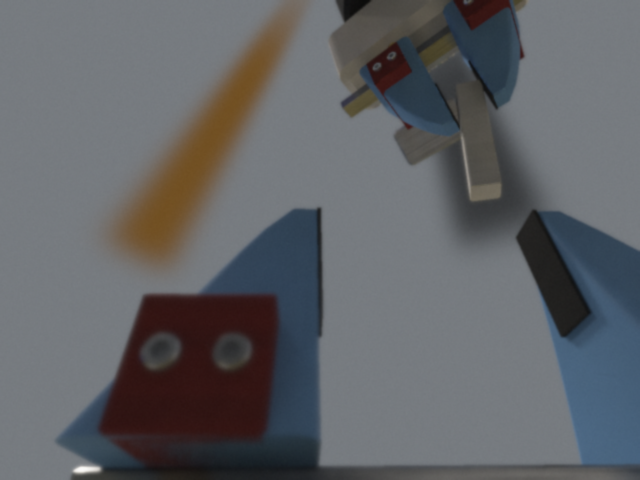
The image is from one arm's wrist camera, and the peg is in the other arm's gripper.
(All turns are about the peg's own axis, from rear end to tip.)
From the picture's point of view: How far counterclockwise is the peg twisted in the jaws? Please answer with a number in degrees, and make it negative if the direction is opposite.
-17
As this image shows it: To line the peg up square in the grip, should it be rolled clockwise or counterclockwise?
Counterclockwise
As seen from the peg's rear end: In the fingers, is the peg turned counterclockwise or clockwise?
Counterclockwise
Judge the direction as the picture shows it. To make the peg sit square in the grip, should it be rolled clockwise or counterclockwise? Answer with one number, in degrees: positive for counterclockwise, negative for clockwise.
17
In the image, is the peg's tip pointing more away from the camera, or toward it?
Toward
